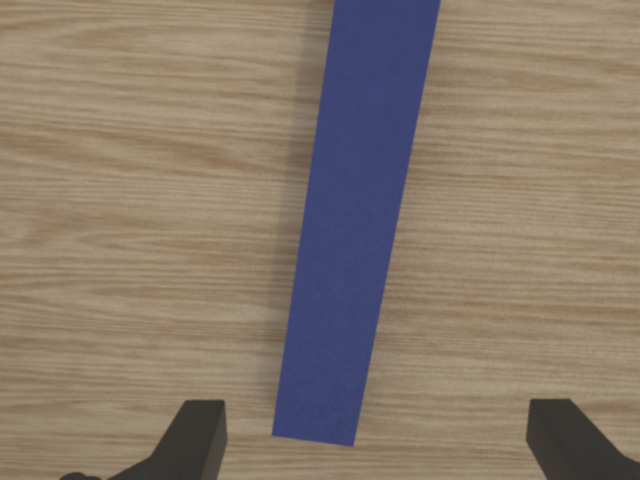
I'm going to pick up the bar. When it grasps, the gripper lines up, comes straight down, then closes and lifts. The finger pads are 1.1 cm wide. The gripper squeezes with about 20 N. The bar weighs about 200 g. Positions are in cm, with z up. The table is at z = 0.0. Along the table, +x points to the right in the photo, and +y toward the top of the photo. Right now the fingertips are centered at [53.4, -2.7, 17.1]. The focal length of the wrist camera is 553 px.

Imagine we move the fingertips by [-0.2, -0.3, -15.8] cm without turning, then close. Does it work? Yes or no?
Yes
